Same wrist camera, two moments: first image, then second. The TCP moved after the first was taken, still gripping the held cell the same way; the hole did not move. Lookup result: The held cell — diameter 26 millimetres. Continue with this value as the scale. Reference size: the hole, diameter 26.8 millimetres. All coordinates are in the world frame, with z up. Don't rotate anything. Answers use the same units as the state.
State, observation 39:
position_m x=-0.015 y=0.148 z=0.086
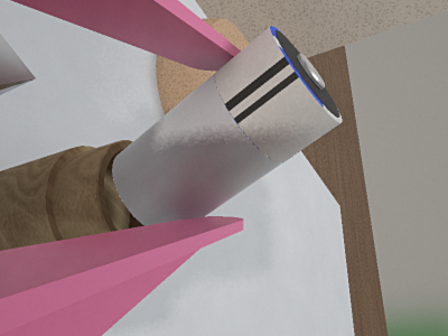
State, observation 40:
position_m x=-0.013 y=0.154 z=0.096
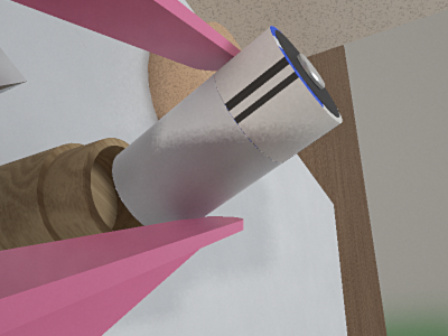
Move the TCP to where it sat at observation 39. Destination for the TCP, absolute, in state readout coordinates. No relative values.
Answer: x=-0.015 y=0.148 z=0.086
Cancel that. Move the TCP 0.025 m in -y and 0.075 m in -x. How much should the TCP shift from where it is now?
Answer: x=-0.075 y=-0.025 z=0.000
